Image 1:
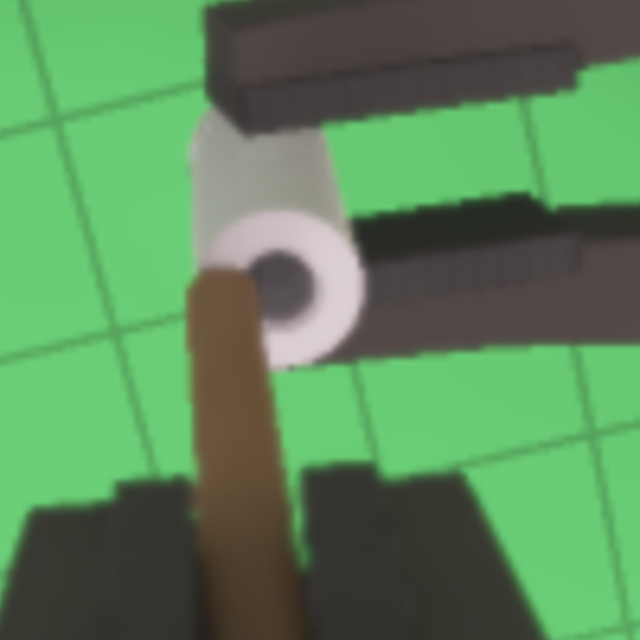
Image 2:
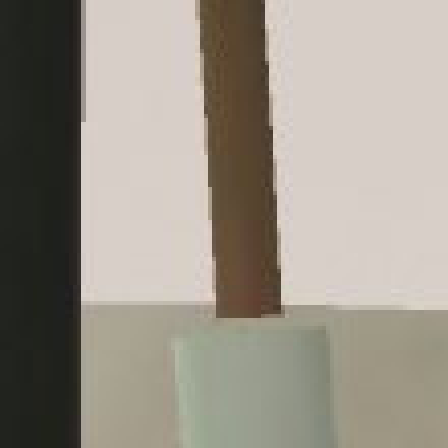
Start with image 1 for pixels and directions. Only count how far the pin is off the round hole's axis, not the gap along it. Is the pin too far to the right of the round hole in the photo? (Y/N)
N
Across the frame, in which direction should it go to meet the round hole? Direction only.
right
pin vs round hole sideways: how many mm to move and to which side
5 mm, right
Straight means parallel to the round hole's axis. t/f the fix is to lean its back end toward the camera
false
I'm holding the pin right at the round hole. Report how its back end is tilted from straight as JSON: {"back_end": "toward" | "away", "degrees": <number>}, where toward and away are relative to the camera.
{"back_end": "toward", "degrees": 2}
